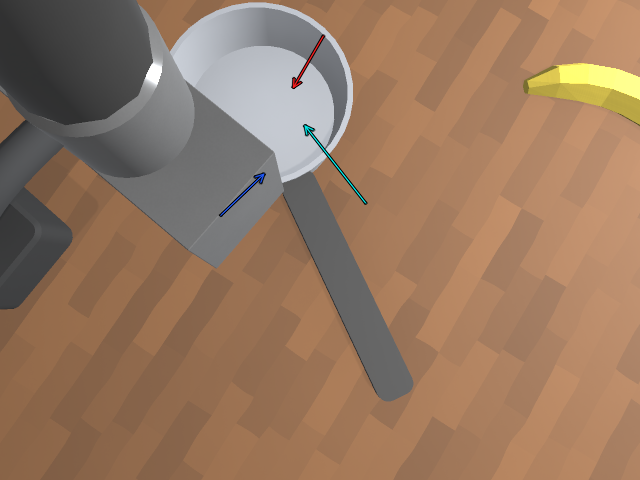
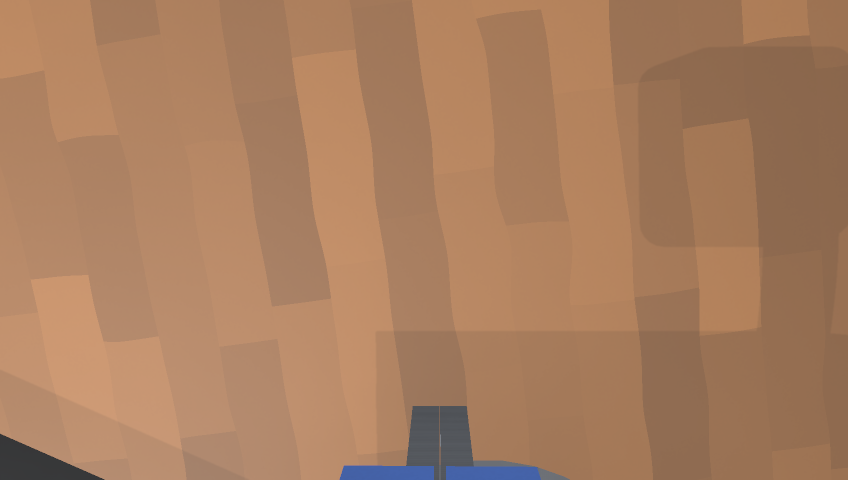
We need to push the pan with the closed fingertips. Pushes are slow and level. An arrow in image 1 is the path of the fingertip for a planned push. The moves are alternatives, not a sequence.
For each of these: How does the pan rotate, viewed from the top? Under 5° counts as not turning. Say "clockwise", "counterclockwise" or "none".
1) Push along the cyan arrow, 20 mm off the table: counterclockwise
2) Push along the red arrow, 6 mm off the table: none
